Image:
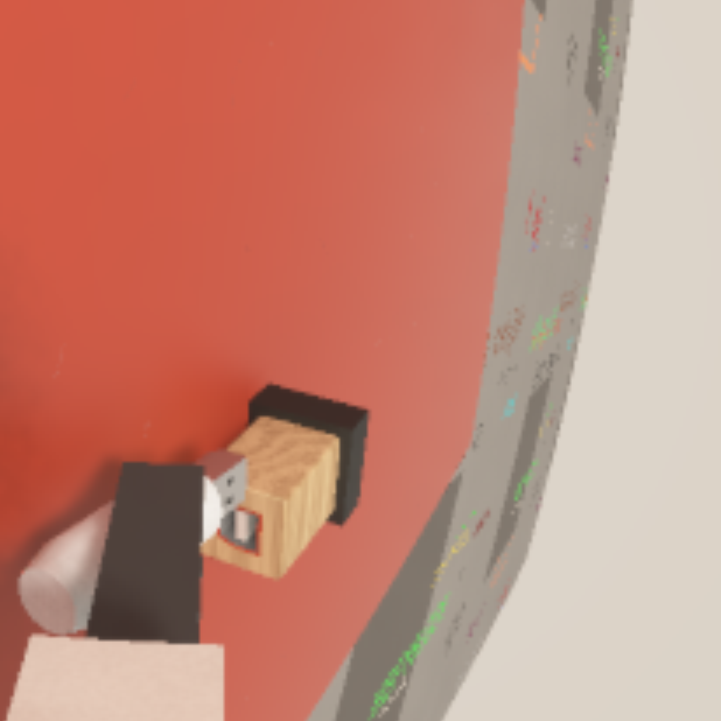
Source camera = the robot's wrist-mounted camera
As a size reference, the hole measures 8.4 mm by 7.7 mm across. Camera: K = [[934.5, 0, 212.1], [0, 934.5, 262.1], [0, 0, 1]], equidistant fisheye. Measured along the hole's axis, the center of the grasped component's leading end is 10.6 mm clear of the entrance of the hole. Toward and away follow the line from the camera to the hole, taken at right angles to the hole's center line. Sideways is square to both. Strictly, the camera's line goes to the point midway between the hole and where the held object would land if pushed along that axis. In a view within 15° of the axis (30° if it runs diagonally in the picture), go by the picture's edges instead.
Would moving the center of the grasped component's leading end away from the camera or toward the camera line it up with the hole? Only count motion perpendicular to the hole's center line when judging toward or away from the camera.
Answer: away
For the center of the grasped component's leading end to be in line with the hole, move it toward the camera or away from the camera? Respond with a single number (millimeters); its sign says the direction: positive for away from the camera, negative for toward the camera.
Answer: 18.2
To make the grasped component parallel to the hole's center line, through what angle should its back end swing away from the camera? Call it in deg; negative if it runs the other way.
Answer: 3
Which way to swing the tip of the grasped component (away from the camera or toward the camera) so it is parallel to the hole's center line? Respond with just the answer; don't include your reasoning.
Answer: toward
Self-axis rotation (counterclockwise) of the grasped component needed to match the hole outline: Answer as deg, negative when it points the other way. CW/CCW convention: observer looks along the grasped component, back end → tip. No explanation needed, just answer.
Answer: -2
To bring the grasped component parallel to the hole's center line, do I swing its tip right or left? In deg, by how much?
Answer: left, 5 degrees
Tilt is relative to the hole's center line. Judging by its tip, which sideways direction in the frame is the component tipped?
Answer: Right
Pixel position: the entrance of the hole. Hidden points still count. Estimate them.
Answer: (239, 528)
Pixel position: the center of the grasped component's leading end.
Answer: (228, 471)
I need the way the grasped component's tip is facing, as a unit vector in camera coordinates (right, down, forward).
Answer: [0.53, -0.20, 0.83]
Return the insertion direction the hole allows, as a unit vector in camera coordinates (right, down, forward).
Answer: [0.49, -0.30, 0.82]
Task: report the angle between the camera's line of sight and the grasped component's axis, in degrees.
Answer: 40 degrees
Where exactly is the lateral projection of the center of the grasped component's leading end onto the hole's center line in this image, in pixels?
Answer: (211, 558)
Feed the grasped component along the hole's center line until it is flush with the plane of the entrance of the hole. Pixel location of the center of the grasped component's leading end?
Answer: (257, 443)
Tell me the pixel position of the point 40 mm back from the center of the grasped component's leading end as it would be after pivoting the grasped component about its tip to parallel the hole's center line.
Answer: (87, 607)
